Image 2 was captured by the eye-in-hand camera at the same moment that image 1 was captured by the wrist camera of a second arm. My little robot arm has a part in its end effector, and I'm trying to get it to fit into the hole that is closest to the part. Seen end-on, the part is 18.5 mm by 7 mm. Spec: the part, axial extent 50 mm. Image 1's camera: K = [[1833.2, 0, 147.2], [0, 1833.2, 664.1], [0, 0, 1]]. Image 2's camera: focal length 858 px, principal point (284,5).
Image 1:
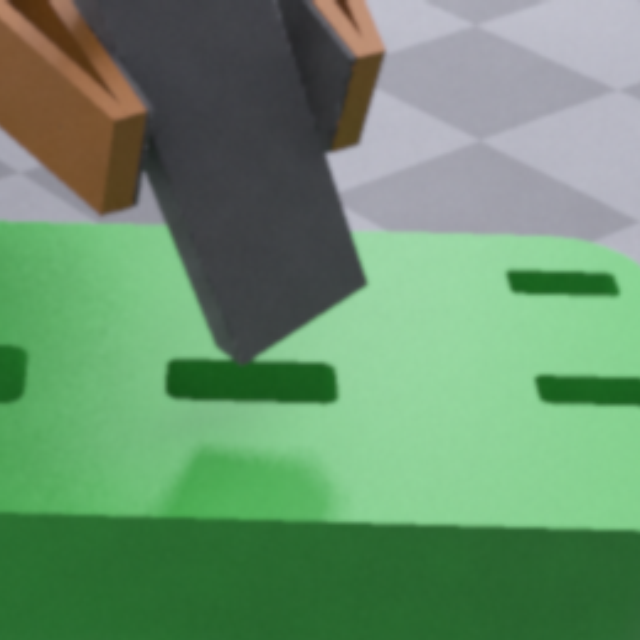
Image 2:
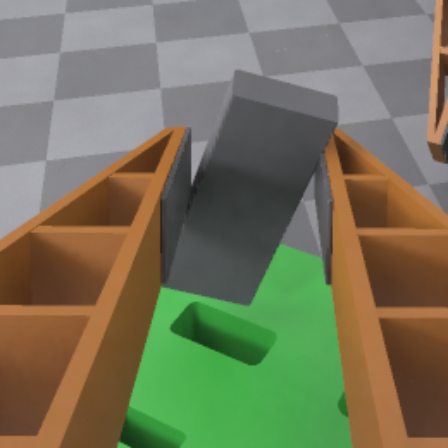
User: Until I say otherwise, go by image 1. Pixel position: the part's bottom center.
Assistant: (291,315)

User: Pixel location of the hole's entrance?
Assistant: (251,380)

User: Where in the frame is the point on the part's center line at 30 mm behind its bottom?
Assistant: (208,89)

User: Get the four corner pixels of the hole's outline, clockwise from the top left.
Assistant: (165,357), (335,362), (340,404), (165,399)

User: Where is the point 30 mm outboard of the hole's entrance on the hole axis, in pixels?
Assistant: (268,151)

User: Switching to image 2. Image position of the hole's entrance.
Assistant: (223,332)

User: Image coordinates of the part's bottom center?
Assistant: (206,282)

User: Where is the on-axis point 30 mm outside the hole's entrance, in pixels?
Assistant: (213,210)

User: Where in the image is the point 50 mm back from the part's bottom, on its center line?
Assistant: (285,97)

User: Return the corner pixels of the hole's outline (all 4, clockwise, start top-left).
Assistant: (193,299), (280,334), (256,368), (166,330)

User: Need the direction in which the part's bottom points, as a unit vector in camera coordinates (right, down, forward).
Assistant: [-0.31, 0.79, 0.53]

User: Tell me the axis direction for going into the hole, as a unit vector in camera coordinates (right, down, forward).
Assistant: [0.03, 0.91, 0.41]

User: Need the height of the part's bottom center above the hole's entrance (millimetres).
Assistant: 10.1 mm

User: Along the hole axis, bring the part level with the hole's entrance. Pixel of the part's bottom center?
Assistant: (210,320)

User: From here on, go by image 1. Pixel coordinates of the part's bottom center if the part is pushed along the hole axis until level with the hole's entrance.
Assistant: (285,387)

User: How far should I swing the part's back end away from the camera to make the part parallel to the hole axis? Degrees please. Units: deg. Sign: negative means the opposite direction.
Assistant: 3.6

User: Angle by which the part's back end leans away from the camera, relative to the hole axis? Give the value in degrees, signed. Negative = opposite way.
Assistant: -3.6

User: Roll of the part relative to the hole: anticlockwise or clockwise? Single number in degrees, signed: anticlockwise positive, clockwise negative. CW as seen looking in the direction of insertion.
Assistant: 29.1

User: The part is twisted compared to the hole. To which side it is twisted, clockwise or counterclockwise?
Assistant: Counterclockwise

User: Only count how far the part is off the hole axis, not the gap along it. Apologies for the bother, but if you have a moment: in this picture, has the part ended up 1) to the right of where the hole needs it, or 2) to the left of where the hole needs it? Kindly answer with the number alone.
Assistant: 1

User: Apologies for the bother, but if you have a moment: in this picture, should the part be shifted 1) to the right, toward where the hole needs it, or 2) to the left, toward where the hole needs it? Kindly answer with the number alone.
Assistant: 2

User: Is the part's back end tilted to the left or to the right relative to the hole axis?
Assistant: Left

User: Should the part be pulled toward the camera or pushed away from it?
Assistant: pushed

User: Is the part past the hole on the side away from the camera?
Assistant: No

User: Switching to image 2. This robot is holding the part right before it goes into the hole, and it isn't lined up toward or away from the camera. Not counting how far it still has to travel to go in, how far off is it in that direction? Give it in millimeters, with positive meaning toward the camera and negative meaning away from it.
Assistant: -3.5 mm

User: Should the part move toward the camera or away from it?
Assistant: toward
